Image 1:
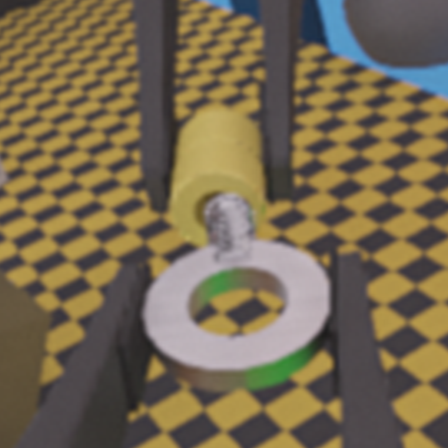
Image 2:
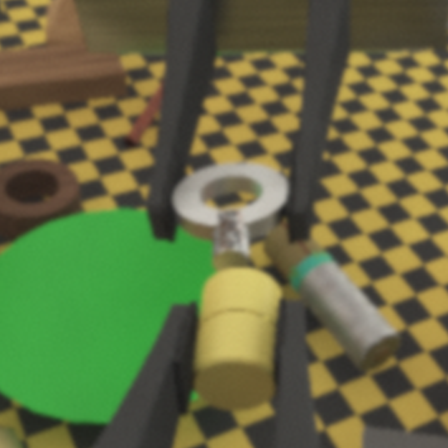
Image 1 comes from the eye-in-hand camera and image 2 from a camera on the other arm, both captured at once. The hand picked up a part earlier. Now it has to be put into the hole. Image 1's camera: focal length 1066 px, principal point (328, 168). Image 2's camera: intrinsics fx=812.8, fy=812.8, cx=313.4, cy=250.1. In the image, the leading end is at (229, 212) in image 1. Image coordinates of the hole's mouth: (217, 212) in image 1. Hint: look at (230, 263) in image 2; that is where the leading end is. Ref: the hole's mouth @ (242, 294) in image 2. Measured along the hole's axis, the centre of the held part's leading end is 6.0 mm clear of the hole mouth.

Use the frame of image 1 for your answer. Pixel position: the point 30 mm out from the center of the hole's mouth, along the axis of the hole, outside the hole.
(211, 319)
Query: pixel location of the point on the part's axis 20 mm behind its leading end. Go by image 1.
(237, 293)
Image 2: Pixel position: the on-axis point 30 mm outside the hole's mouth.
(250, 202)
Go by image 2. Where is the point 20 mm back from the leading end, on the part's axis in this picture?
(231, 210)
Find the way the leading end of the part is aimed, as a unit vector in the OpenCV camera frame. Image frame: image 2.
[0.07, 0.59, -0.80]
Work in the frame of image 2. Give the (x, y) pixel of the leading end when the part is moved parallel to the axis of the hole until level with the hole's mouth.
(228, 283)
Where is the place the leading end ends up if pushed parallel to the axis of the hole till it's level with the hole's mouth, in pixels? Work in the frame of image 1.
(229, 194)
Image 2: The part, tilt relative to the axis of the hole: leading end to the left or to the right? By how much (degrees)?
3° right
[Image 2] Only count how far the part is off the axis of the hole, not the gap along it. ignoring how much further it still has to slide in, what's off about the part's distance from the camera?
it's too close
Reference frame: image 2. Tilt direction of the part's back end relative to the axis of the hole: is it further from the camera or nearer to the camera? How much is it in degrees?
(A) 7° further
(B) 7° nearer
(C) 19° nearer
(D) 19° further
A
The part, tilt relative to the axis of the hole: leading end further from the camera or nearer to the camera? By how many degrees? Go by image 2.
7° nearer
